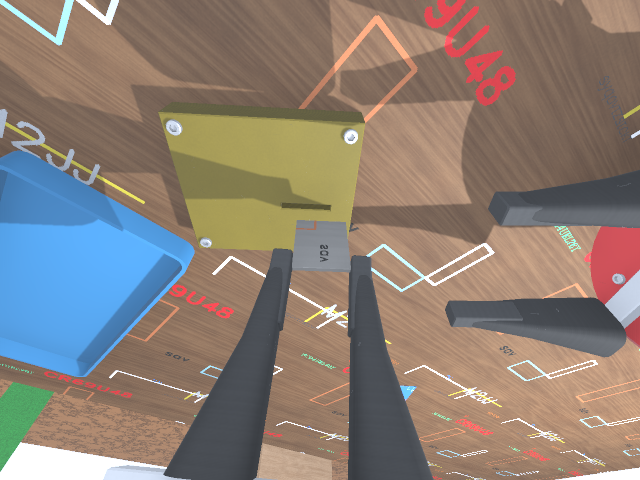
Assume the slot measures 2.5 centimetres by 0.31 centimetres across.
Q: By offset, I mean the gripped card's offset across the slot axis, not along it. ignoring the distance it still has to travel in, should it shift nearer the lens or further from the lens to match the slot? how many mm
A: nearer the lens, 3 mm
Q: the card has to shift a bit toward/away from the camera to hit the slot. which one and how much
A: toward, 3 mm
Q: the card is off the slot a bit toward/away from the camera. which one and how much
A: away, 3 mm
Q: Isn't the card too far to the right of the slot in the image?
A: Yes
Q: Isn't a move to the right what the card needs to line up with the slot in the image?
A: No
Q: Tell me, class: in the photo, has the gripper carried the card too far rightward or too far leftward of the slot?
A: It has carried it too far rightward.
